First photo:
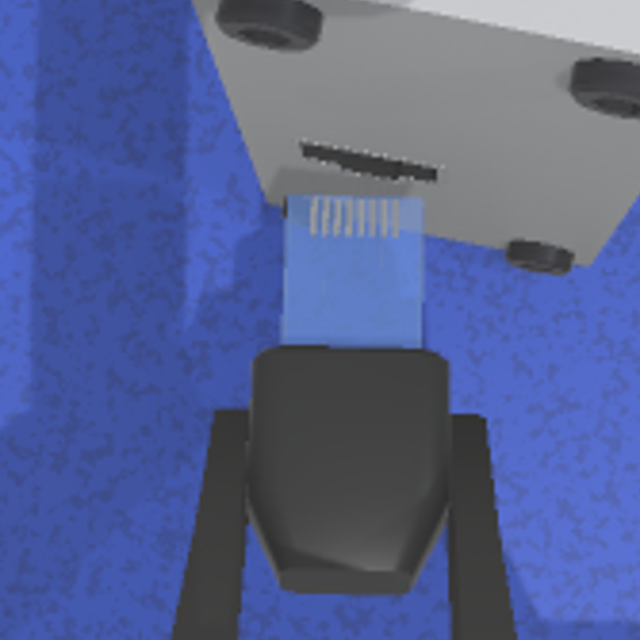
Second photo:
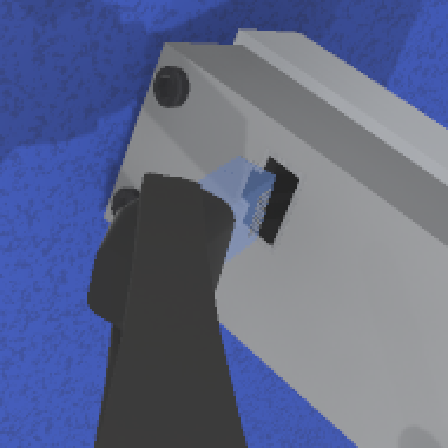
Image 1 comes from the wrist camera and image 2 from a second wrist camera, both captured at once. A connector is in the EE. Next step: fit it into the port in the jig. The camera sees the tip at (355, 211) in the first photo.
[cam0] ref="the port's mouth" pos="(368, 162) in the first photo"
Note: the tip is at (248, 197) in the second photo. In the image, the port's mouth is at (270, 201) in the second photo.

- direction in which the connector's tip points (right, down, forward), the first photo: [0.02, -0.93, 0.37]
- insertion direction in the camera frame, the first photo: [0.20, -0.98, 0.09]
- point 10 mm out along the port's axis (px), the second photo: (225, 205)
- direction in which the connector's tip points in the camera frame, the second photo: [0.56, -0.36, 0.75]
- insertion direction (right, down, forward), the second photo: [0.72, -0.06, 0.69]
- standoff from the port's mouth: 0.4 cm
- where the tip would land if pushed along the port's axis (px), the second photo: (267, 195)
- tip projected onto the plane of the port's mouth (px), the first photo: (364, 164)
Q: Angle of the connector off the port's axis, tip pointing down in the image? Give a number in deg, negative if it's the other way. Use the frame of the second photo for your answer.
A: -18
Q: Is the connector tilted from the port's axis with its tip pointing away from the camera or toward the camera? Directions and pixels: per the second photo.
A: away
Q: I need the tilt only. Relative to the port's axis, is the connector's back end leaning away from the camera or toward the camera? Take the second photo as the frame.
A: toward
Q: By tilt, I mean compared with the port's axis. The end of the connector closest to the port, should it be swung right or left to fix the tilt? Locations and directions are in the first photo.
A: It should be swung right.
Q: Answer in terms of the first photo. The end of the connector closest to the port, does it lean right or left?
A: It leans left.
